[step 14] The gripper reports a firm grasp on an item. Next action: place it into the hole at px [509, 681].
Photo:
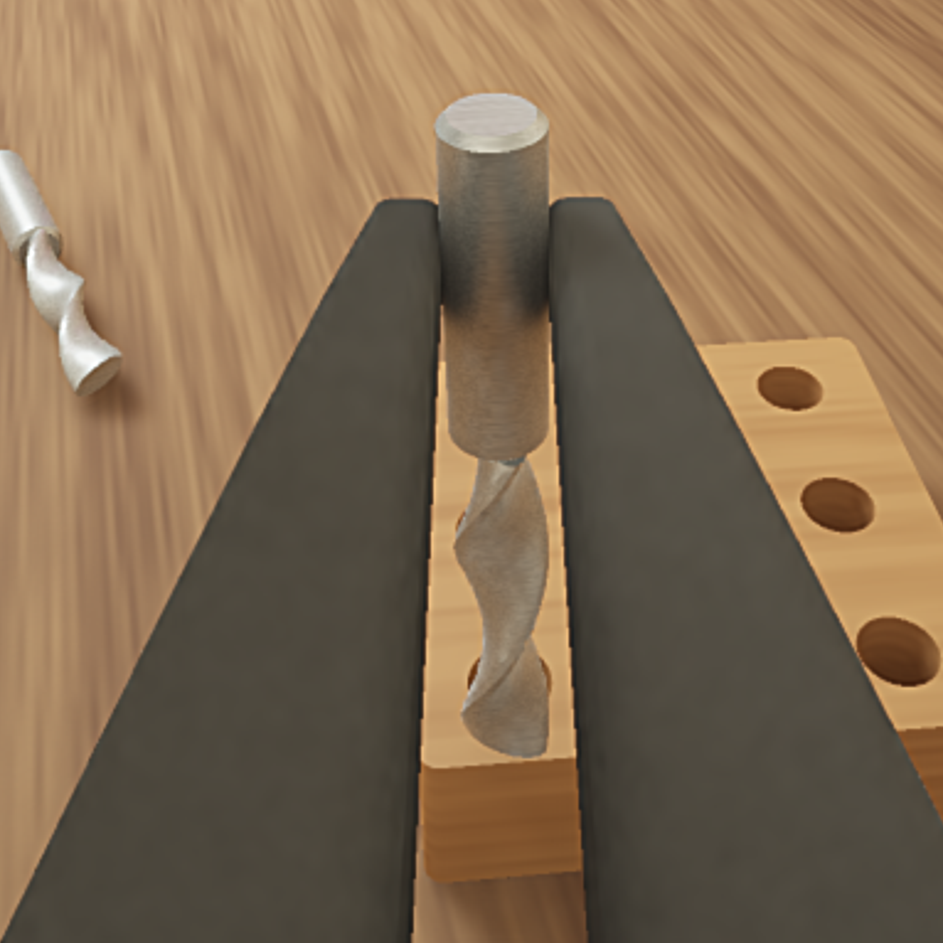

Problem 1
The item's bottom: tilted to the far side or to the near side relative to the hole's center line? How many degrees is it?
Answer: near side, 2°
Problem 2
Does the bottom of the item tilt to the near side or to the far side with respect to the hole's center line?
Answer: near side
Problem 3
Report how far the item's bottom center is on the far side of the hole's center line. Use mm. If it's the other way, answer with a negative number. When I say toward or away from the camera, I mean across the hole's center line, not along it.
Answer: -11.1
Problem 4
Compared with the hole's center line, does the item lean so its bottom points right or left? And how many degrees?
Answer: right, 1°
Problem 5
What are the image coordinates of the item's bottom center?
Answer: (505, 735)
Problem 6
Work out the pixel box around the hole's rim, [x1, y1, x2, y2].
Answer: [467, 645, 552, 719]
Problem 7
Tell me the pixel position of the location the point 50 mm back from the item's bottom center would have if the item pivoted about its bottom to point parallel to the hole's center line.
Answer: (504, 420)
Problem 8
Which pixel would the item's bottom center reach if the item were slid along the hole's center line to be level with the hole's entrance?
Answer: (505, 760)
